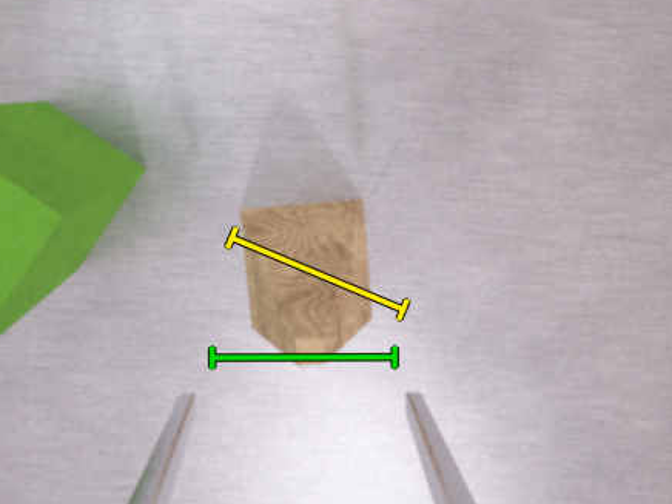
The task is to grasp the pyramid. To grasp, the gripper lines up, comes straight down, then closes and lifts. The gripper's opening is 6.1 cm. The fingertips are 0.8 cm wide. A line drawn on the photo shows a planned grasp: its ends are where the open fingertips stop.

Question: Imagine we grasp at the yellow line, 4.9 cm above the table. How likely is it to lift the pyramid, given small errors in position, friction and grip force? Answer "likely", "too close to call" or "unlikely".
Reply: unlikely
